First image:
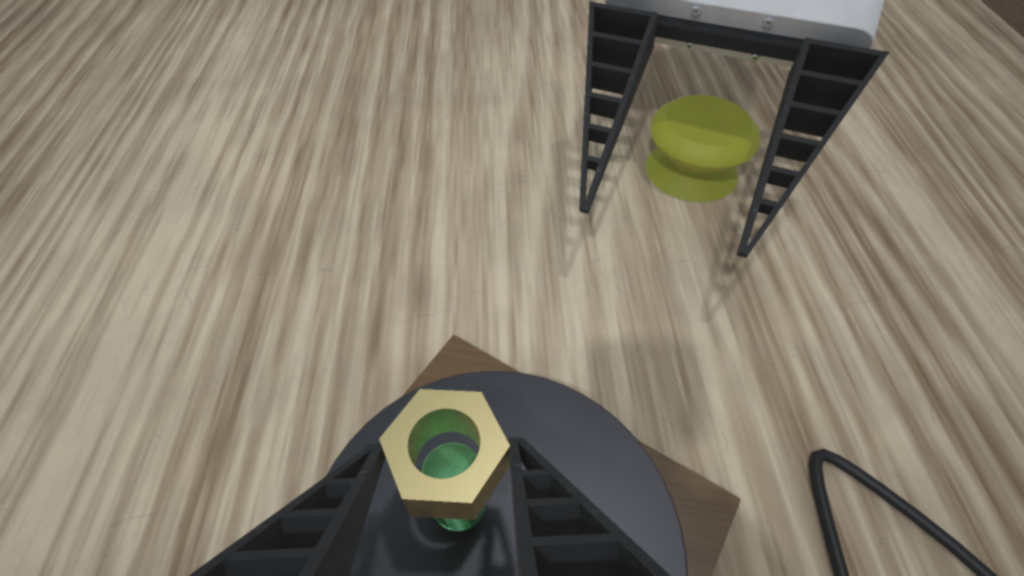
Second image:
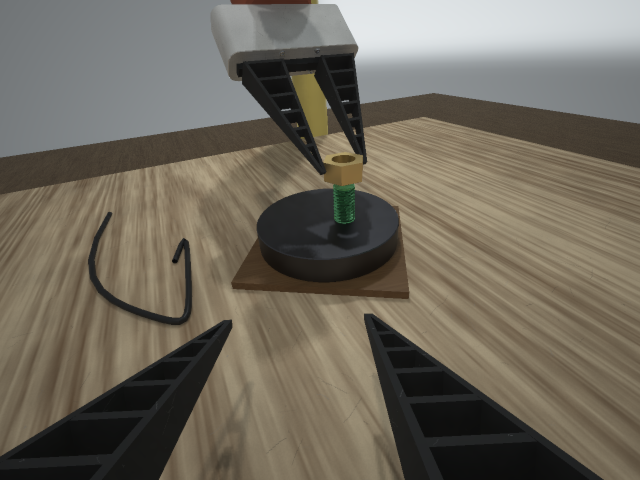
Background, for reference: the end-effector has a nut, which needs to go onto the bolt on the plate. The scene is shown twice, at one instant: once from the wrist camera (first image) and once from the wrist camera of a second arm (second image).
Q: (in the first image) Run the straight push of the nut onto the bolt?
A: Yes. It's lined up and straight, so guide it straight on.
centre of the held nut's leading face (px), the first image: x=449, y=463
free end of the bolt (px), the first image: x=451, y=471
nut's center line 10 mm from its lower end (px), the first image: x=446, y=451
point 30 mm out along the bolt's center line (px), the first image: x=442, y=434
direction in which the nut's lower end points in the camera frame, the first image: [0.01, 0.61, 0.79]
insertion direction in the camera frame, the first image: [0.01, 0.61, 0.79]
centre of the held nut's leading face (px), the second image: x=343, y=177
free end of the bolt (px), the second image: x=343, y=185
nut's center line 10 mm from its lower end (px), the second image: x=343, y=166
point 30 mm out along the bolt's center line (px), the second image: x=343, y=151
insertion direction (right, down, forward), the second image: [0.05, 0.85, 0.52]
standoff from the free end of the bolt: 6.8 mm
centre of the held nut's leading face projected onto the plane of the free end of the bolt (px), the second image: x=344, y=185
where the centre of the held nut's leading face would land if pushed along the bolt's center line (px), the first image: x=451, y=471
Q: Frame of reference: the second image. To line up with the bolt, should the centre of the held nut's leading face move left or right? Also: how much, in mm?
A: 0.1 mm left
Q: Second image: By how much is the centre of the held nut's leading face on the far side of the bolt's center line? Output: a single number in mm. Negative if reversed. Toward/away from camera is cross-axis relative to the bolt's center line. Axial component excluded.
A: 0.0
